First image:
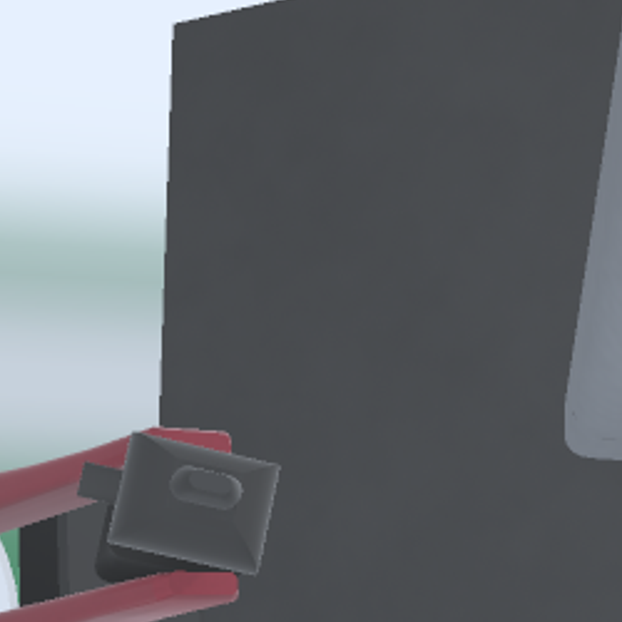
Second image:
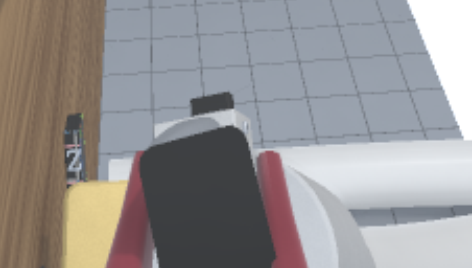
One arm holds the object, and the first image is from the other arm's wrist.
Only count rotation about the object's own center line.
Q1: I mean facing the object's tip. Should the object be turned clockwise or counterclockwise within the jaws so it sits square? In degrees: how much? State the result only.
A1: Counterclockwise, 14°
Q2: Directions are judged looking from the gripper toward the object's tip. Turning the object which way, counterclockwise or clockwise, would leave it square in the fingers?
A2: Clockwise
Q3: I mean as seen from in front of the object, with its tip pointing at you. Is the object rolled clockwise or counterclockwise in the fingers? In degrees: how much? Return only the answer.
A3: Clockwise, 14°
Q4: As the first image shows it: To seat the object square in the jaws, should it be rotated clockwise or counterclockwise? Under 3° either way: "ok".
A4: Counterclockwise
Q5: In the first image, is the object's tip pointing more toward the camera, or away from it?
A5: Toward
